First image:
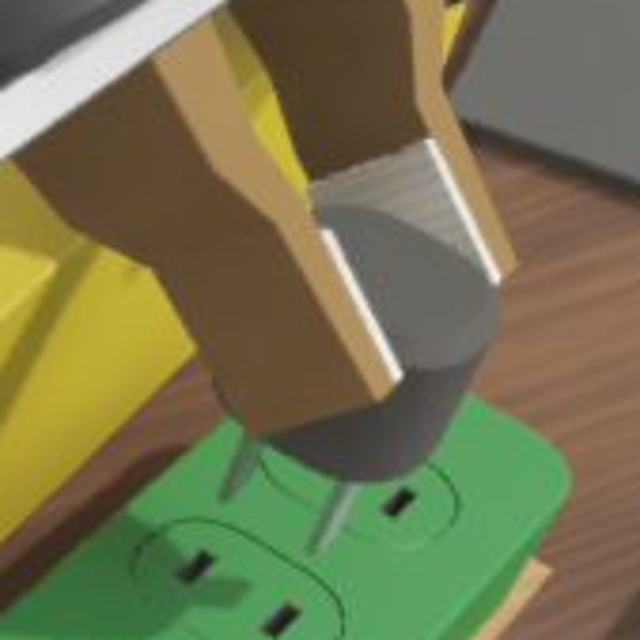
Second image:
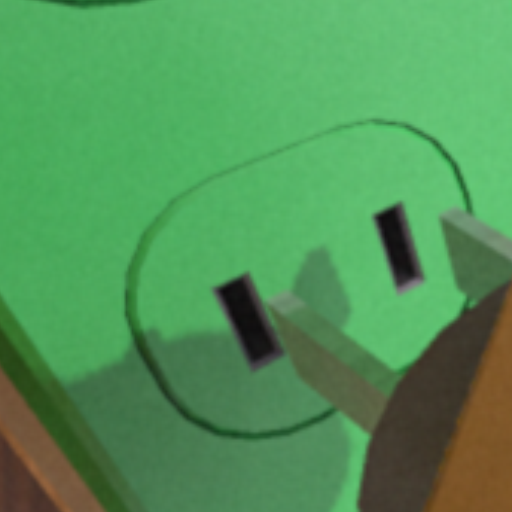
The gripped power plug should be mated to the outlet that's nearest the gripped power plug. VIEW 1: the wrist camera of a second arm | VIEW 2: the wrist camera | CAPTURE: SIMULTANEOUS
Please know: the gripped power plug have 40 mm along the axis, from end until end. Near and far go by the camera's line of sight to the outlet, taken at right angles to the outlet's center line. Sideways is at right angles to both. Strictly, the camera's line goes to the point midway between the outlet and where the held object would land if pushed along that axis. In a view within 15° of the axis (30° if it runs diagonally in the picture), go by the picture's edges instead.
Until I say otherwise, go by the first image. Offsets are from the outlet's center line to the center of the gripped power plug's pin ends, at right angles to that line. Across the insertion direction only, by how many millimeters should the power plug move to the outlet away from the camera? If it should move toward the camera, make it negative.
-4.7 mm
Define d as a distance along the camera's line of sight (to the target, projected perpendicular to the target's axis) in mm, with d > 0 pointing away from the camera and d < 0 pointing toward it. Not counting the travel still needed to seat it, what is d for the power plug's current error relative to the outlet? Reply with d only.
4.7
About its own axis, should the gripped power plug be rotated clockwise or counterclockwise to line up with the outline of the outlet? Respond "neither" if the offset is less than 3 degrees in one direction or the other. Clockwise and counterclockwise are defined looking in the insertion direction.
neither
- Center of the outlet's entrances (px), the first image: [237, 593]
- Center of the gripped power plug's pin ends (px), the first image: [275, 517]
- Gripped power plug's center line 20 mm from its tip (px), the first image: [327, 401]
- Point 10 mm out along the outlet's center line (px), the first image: [264, 537]
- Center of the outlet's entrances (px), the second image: [328, 284]
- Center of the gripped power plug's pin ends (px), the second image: [375, 287]
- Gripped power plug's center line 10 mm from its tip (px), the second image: [469, 352]
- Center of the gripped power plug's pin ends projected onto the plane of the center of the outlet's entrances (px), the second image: [297, 236]
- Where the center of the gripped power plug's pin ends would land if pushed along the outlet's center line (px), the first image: [250, 572]
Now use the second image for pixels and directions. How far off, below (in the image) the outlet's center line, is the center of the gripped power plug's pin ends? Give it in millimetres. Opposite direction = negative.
-1.7
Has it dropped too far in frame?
No
